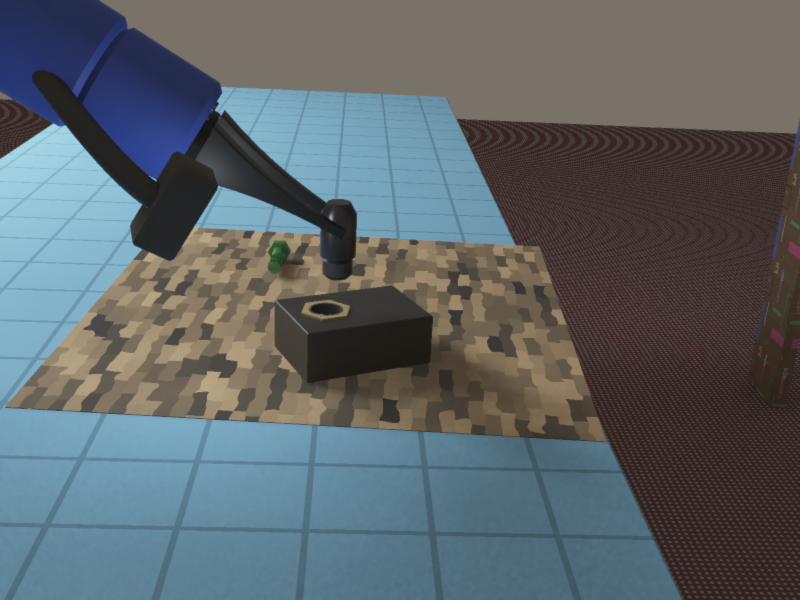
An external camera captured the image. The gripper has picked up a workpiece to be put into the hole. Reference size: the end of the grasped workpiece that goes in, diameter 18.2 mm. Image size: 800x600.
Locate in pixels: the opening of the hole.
[325, 309]

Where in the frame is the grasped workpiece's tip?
[337, 277]

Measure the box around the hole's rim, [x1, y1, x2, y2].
[310, 303, 341, 314]

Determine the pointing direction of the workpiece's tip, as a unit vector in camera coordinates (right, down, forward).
[-0.05, 0.93, 0.35]

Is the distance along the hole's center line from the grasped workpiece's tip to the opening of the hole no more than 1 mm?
no

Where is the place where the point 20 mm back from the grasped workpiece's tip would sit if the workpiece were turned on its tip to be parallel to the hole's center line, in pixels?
[338, 245]

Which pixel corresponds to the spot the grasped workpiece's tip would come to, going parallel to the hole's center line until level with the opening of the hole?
[336, 309]

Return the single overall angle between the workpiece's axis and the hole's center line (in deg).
0.6
